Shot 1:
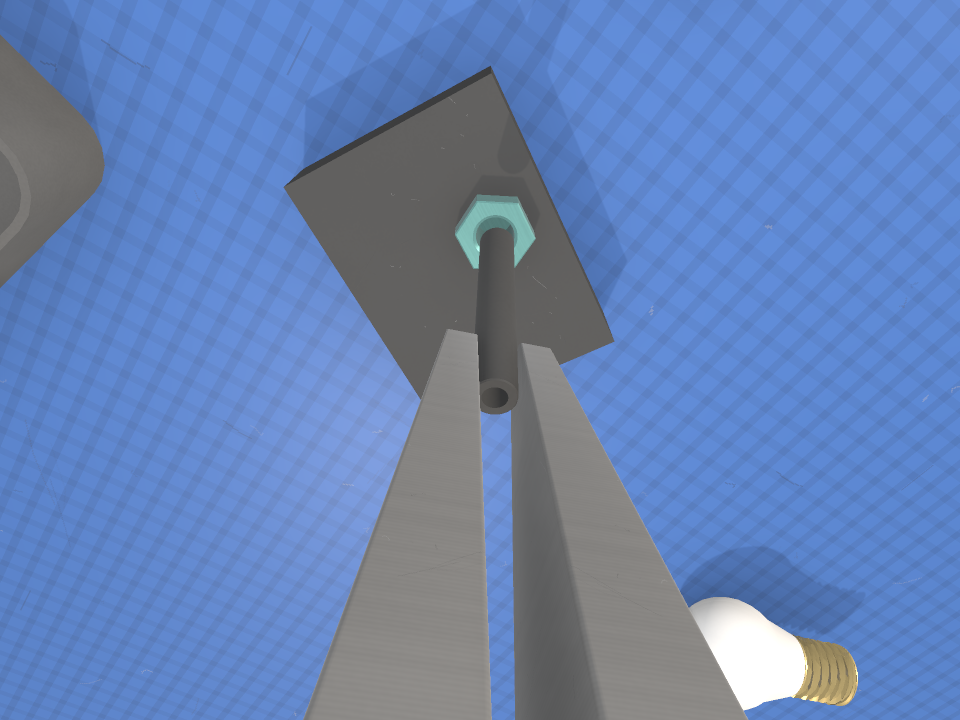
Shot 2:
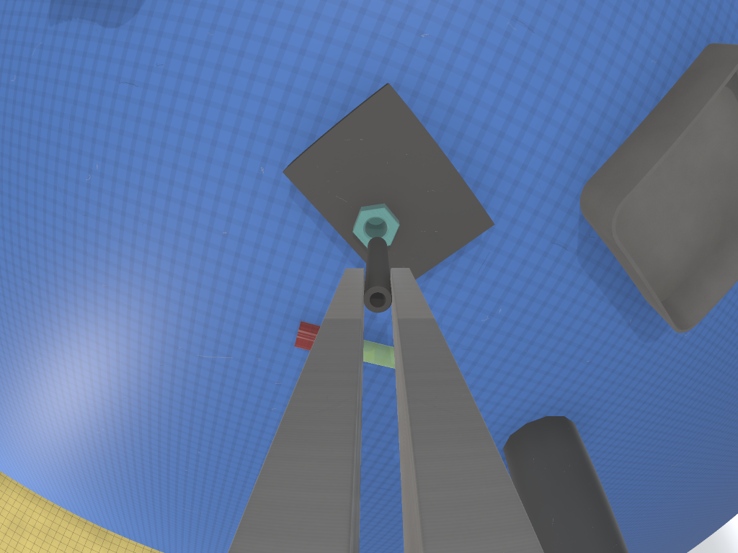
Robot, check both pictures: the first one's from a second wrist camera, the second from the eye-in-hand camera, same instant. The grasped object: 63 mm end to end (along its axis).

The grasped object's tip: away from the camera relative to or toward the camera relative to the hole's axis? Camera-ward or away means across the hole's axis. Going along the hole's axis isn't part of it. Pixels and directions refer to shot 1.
toward

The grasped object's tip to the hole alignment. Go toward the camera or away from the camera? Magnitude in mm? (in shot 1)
away, 3.0 mm

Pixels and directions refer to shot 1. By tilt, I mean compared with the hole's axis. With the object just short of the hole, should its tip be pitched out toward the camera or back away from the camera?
Back away from the camera

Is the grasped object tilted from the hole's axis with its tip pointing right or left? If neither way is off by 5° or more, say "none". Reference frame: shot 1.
none
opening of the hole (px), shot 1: [495, 237]
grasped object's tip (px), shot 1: [496, 243]
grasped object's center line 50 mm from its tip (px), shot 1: [495, 355]
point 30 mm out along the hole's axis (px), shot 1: [496, 275]
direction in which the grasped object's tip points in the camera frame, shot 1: [0.03, -0.60, 0.80]
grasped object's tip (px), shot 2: [377, 246]
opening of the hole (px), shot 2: [376, 228]
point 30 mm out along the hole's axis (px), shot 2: [376, 254]
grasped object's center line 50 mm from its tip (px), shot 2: [377, 284]
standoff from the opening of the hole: 14.4 mm
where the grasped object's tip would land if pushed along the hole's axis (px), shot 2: [376, 234]
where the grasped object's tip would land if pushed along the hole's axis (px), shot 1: [496, 226]
